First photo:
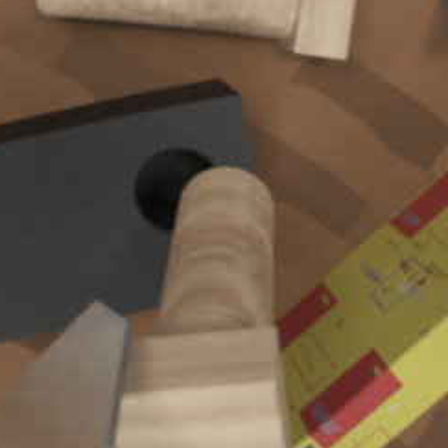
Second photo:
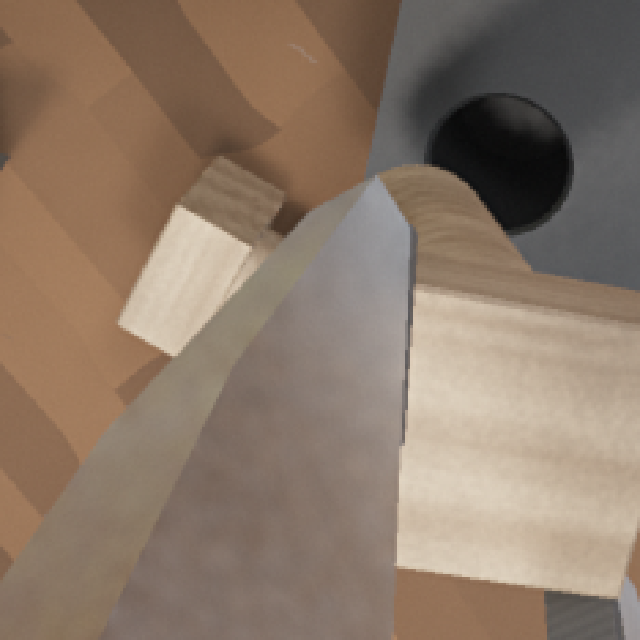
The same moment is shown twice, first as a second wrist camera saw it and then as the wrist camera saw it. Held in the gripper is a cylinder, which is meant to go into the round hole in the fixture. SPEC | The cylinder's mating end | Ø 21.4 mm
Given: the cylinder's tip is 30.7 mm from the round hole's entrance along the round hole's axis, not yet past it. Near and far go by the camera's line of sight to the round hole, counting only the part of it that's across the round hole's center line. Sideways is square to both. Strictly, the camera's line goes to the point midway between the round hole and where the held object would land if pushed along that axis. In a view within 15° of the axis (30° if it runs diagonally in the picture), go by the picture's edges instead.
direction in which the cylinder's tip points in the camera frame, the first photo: [0.09, -0.63, 0.77]

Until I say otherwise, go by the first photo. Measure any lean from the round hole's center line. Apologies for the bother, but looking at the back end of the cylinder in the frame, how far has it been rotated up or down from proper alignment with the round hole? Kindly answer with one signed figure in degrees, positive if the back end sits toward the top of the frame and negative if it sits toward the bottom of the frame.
-14°
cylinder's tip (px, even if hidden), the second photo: [412, 237]
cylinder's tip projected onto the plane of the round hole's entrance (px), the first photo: [208, 176]
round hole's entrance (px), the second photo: [498, 166]
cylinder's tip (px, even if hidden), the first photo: [227, 205]

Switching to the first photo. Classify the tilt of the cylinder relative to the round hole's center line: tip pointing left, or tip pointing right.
right

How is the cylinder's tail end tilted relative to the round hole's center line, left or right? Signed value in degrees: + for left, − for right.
11
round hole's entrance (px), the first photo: [179, 191]

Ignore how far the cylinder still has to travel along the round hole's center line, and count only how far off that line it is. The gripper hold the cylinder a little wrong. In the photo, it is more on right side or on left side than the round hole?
Right side
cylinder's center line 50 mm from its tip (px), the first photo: [213, 331]
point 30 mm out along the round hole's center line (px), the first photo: [193, 221]

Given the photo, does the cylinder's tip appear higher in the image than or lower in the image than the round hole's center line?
higher

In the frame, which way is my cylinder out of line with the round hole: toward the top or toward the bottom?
top
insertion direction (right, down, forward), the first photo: [-0.11, -0.43, 0.90]
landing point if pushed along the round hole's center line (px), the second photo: [444, 166]
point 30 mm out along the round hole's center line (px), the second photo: [473, 236]
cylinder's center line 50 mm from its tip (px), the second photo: [464, 341]

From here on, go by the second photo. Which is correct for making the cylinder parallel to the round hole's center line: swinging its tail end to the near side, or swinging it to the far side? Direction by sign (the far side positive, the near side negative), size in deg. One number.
13

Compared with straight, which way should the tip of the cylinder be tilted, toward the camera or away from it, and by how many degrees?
Toward the camera, 13°

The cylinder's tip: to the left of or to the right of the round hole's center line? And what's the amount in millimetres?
left, 7.9 mm

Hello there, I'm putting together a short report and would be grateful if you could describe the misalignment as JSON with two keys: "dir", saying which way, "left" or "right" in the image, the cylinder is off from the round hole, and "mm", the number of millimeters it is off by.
{"dir": "left", "mm": 7.9}

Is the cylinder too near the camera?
No
